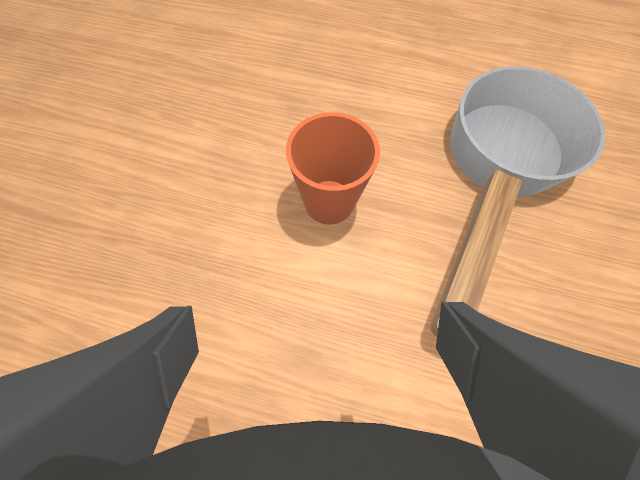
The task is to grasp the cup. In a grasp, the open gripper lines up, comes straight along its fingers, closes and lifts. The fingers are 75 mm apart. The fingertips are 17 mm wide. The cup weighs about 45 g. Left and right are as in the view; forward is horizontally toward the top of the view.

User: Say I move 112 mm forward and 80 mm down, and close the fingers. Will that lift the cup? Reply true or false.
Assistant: false

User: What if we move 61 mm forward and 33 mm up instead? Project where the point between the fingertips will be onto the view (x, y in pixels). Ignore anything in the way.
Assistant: (317, 91)
